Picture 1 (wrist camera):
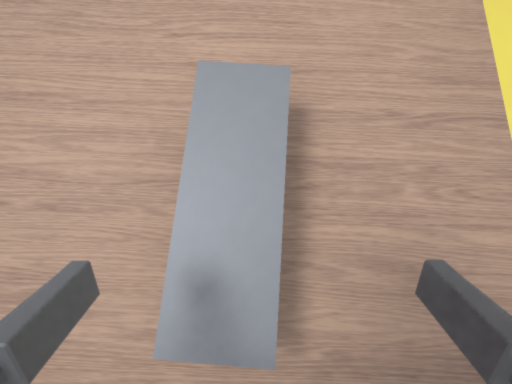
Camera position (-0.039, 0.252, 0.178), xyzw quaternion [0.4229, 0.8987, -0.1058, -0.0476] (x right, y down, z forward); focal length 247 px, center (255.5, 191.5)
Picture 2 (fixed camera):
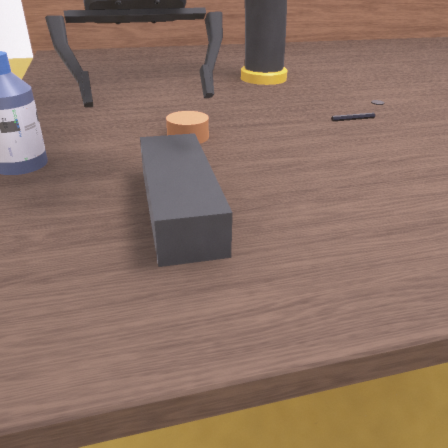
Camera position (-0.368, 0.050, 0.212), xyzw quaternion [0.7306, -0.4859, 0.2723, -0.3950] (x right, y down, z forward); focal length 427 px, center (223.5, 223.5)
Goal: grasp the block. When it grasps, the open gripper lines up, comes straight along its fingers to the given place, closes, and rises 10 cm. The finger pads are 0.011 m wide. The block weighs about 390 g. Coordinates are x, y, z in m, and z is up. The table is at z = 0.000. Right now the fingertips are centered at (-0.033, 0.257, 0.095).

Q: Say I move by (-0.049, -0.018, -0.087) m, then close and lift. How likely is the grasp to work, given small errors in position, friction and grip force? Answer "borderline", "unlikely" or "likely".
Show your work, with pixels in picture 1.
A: Open fingertips: (209, 191) and (354, 190)
Their height above the table: 0.009 m
Way in: a finger hits the block at (194, 233).
Answer: unlikely

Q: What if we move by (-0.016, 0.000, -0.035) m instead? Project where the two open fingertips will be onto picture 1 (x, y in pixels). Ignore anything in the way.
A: (169, 242) and (388, 241)
